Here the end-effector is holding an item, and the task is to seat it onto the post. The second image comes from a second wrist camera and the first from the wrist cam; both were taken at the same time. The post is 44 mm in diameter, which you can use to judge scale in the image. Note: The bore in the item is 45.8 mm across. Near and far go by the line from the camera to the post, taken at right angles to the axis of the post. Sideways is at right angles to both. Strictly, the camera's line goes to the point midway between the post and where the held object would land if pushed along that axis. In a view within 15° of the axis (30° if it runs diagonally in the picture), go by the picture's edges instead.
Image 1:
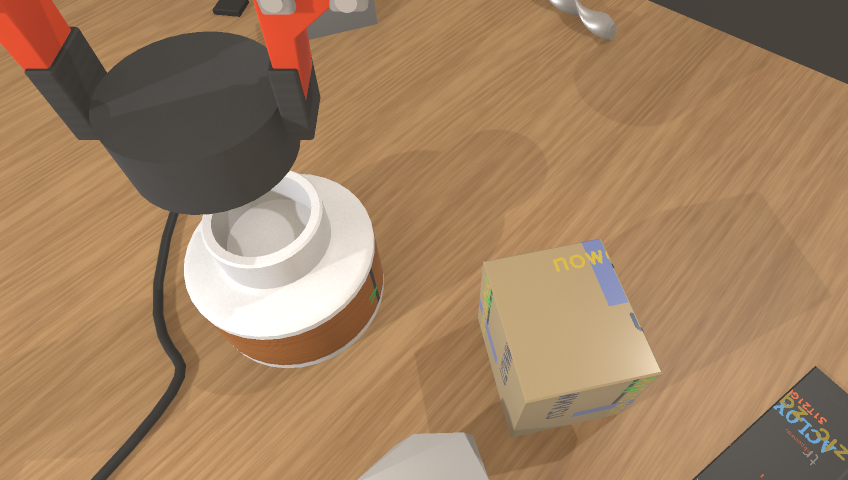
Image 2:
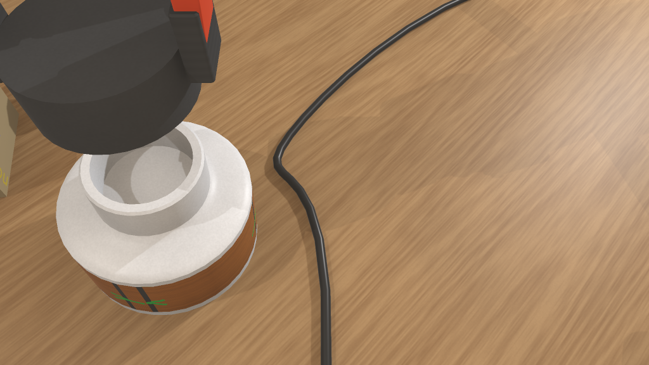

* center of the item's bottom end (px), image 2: [118, 87]
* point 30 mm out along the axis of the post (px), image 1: [231, 158]
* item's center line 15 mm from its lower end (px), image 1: [198, 109]
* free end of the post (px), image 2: [141, 160]

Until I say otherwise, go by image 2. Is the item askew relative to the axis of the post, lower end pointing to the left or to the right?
right

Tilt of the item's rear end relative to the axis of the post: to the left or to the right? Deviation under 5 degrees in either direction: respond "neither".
neither
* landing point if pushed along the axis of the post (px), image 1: [256, 217]
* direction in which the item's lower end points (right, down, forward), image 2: [0.00, 0.54, 0.84]
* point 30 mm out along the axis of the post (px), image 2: [117, 105]
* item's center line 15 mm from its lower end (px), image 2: [100, 50]
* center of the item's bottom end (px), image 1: [216, 147]
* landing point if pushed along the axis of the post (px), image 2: [147, 157]
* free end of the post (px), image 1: [261, 213]
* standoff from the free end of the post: 36.6 mm
